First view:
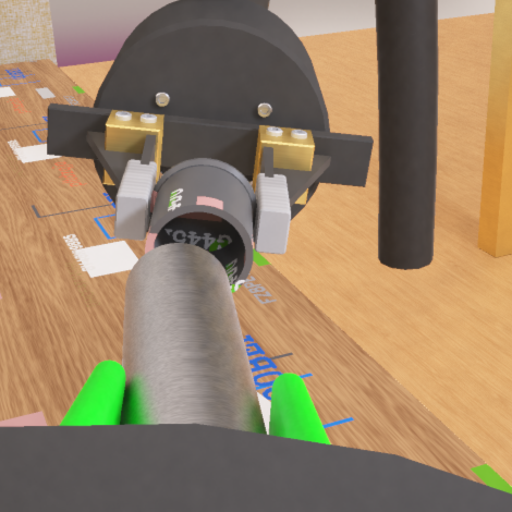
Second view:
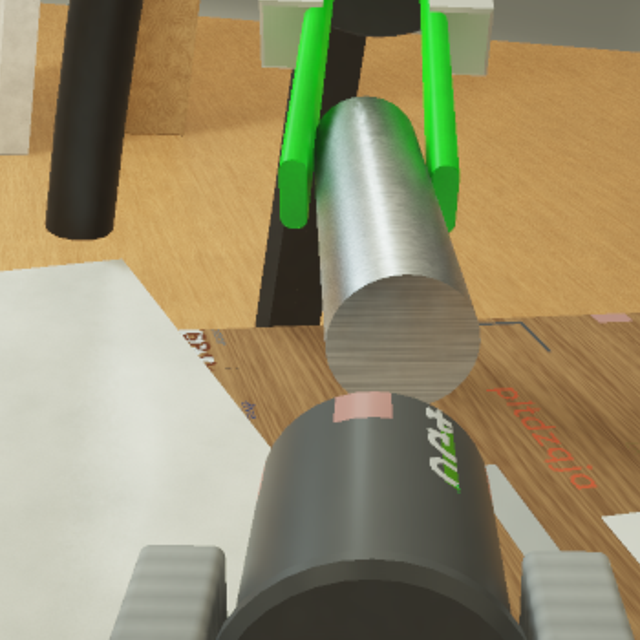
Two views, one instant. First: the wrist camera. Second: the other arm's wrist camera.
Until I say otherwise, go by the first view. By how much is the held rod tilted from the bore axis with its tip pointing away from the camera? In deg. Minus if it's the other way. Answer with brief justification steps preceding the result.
Tip at [177, 292]
50 mm back along its center line: [189, 408]
If it were straight, that would be at [159, 432]
The difference has a component of 25.0 px toward the camera
At about 4.97 px/mm, that's 25.0 / 4.97 = 5.0 mm
Its rear end leans asin(5.0 / 50) = 6° that way, so its tip points away from the camera
Answer: 6

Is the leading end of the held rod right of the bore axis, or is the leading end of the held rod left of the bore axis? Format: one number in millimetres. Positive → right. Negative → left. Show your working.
Tip at [177, 292], bore at [199, 255]
Gap along the axis ≈ 29.2 mm
Pushed straight in, it lands at [185, 237]
Its miss has a component of 15.9 px left
Scale that way ≈ 4.03 px/mm
Offset = 15.9 / 4.03 = 3.9 mm
Answer: -3.9

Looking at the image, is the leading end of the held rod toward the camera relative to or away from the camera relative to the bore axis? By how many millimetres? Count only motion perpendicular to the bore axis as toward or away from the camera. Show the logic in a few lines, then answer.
The first view: tip at [177, 292], bore at [199, 255]
The second view: tip at [403, 343], bore at [374, 495]
Let g be the gap along the axis, d the offset away from the first view's camera, and s the offset to the right in the first view
s ≈ -3.9 mm
In the first view it looks 8.5 mm out along the axis: 0.43 g + 0.9 d + 0.02 s = 8.5
In the second view it looks 20.6 mm out along the axis: 0.58 g - 0.82 d - 0.02 s = 20.6
Solving: g = 29.2 mm, d = -4.4 mm
Answer: toward, 4.4 mm

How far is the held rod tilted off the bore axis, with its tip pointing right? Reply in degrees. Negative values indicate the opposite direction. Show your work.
Tip at [177, 292]
50 mm back along its center line: [189, 408]
If it were straight, that would be at [159, 432]
The difference has a component of 27.6 px right
At about 6.04 px/mm, that's 27.6 / 6.04 = 4.6 mm
Its rear end leans asin(4.6 / 50) = 5° that way, so its tip points left
Answer: -5
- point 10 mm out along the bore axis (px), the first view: [197, 272]
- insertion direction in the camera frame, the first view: [0.02, -0.43, 0.90]
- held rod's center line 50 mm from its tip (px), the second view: [374, 197]
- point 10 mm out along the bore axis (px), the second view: [375, 446]
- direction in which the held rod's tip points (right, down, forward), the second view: [0.07, 0.32, -0.94]
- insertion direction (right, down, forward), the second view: [-0.02, 0.23, -0.97]
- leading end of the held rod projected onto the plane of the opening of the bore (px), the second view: [408, 462]

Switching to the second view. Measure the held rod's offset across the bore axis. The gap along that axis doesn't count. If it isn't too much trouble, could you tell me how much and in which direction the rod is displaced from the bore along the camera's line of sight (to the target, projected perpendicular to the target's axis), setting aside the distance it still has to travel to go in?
4.4 mm toward the camera

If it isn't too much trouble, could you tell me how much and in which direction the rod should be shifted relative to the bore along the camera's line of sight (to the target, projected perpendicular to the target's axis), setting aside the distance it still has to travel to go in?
4.4 mm away from the camera

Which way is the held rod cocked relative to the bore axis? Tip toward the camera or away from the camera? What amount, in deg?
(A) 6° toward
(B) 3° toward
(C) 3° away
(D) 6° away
D

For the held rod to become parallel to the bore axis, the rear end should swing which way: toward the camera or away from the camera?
away
